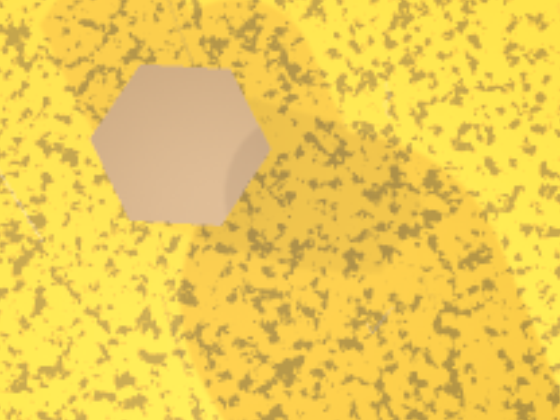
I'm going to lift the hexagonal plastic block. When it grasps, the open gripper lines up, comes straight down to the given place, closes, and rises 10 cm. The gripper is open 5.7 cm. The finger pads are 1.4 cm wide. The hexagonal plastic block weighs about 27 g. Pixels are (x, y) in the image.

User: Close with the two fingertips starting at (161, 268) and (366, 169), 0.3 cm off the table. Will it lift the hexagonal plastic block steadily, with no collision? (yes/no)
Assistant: no
